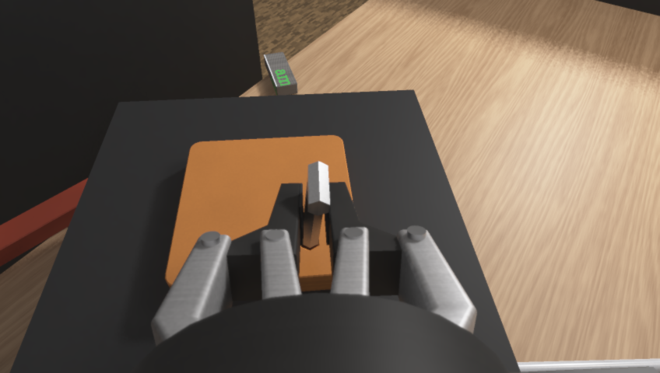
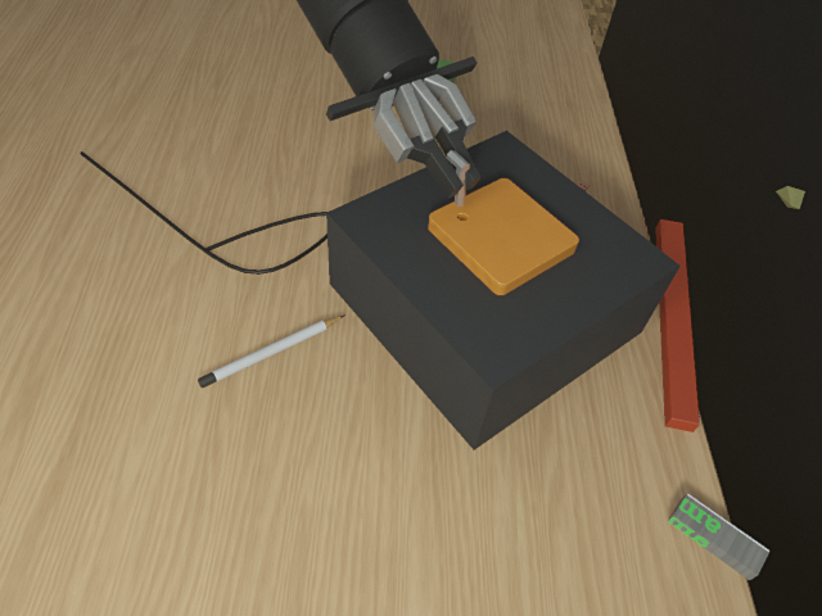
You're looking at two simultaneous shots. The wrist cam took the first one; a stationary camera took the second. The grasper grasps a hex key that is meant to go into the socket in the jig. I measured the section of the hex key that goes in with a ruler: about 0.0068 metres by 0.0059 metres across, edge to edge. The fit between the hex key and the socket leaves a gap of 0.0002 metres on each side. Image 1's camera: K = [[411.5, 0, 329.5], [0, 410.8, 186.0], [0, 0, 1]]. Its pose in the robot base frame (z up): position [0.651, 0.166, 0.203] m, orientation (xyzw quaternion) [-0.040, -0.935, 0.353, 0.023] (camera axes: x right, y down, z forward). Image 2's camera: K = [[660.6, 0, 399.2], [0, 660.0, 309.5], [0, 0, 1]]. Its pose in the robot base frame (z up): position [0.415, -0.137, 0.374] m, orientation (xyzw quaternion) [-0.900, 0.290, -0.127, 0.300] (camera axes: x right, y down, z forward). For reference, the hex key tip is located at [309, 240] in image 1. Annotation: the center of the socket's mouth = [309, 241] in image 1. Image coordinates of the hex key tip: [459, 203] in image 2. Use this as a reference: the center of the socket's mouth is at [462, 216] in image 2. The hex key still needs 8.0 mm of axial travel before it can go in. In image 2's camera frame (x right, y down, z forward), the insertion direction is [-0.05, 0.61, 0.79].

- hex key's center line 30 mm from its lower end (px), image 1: [316, 184]
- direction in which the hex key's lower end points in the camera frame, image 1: [-0.11, 0.66, 0.74]
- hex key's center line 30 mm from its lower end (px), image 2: [461, 168]
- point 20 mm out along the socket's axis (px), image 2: [466, 193]
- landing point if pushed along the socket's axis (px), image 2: [457, 212]
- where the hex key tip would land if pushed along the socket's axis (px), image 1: [310, 252]
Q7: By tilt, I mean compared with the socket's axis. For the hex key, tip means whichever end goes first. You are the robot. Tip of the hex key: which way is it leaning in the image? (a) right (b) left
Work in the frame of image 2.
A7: a
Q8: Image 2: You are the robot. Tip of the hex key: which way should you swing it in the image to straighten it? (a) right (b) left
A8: b
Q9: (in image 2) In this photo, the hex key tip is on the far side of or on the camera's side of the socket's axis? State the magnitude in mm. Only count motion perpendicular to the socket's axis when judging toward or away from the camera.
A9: far side, 3.4 mm
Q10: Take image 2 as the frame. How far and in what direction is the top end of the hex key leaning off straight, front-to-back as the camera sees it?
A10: 4° toward the camera
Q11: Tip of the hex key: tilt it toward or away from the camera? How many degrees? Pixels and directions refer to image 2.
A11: Toward, 4°
